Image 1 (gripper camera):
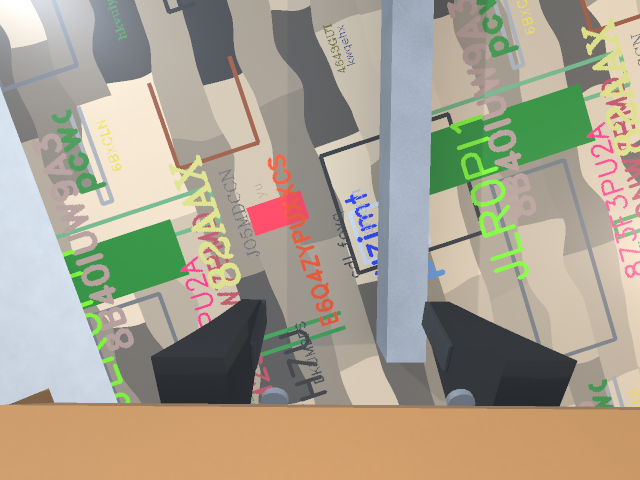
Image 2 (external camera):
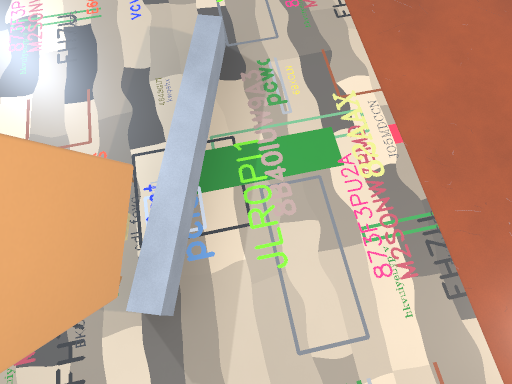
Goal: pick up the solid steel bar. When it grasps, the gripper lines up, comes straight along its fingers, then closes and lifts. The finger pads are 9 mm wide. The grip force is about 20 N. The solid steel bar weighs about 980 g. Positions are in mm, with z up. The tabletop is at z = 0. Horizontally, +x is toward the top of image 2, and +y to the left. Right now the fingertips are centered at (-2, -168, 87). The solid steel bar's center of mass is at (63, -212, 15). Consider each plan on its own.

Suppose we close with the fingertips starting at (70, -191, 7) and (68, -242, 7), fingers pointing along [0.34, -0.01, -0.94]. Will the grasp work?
Yes

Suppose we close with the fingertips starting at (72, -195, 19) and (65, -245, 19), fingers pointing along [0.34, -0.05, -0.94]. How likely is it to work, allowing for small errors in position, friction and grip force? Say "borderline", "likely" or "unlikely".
likely

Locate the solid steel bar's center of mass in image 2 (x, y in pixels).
(186, 148)

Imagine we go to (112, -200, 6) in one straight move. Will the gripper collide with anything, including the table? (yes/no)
yes

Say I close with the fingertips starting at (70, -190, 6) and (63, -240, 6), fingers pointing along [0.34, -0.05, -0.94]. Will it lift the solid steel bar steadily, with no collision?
Yes

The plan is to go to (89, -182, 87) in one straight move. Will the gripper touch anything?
No

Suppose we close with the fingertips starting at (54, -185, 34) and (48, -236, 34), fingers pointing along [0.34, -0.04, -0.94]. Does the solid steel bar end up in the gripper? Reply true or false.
false

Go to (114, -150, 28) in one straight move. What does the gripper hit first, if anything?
Nothing

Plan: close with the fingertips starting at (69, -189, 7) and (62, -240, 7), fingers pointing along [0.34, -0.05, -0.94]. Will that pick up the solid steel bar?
Yes

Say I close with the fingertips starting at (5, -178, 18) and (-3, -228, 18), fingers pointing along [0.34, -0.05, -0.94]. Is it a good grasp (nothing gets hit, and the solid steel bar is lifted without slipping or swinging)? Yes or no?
No

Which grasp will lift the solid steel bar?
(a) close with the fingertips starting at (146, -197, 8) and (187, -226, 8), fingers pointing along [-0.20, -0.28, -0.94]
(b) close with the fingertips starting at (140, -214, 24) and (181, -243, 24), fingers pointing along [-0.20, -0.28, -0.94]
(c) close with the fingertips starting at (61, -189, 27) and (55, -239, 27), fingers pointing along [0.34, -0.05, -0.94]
(c)
